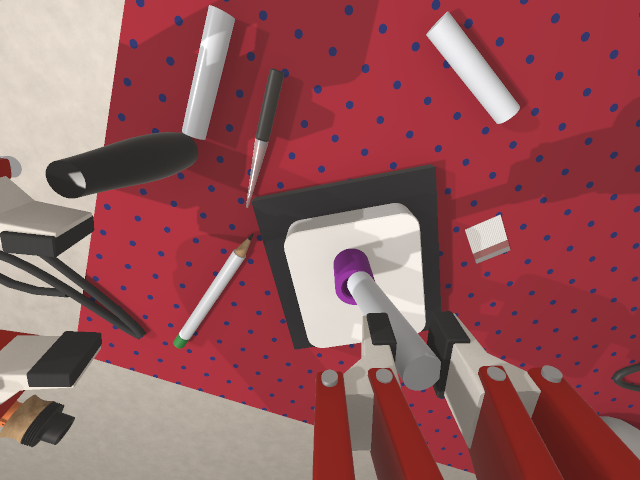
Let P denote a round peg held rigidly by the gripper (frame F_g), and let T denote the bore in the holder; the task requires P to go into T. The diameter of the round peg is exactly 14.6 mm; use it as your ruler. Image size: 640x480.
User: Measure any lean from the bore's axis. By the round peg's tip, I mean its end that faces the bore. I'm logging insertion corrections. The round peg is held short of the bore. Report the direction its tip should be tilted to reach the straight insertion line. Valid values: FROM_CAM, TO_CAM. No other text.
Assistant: TO_CAM
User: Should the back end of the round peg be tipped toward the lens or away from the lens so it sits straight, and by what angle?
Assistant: Away from the lens, 3°
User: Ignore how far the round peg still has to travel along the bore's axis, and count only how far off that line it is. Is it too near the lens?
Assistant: Yes
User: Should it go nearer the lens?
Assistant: No
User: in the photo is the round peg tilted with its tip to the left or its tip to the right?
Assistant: left
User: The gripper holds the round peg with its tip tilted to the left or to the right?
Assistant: The tip is tilted to the left.
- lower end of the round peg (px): x=359, y=283
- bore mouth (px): x=355, y=287
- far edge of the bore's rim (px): x=357, y=298
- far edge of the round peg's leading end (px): x=361, y=294
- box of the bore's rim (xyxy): [342, 276, 368, 298]
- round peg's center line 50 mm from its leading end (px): x=396, y=335
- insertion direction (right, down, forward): [0.01, -0.39, 0.92]
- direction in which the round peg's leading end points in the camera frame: [-0.18, -0.29, 0.94]
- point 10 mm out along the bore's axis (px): x=357, y=297
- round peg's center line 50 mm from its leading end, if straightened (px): x=373, y=346
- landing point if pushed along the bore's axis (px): x=359, y=280
